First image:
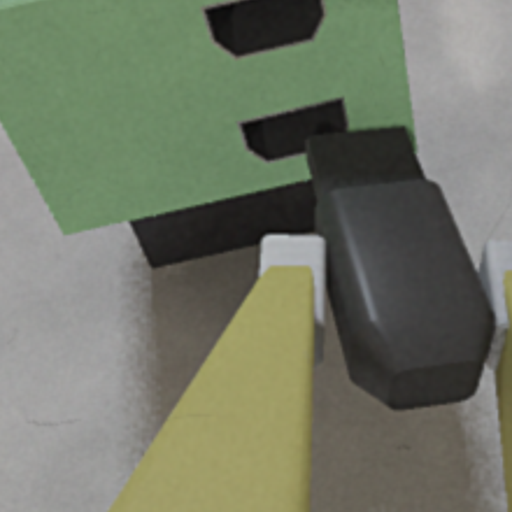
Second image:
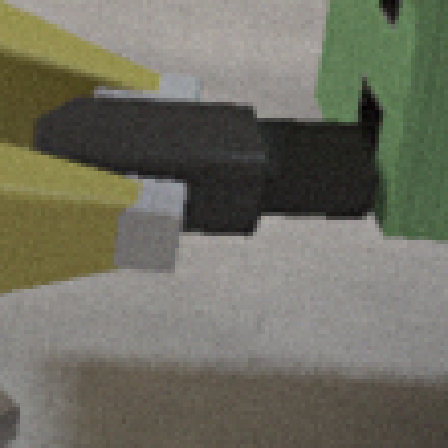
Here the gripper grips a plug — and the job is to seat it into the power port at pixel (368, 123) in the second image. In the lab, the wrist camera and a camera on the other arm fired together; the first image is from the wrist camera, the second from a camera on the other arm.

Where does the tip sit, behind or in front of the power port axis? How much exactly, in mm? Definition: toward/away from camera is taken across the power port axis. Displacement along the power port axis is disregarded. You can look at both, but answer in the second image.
6.2 mm in front
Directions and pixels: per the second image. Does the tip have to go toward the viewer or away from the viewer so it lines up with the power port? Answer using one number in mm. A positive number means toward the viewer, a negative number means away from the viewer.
-6.2
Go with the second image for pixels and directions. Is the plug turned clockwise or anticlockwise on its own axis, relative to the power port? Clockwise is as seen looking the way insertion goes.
clockwise
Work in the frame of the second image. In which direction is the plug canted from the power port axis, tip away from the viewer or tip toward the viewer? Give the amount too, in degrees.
3° away
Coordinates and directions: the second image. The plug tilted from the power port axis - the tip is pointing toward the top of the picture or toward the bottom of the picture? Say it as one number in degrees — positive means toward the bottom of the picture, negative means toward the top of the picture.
-1
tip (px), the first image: (354, 150)
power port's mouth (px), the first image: (296, 132)
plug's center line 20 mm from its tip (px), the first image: (384, 238)
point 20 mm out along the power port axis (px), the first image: (312, 221)
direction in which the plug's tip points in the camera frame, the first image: [-0.17, -0.70, 0.69]
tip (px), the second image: (363, 175)
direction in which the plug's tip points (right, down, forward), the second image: [1.00, 0.05, 0.02]
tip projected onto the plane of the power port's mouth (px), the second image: (373, 176)
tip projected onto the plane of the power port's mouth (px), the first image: (352, 145)
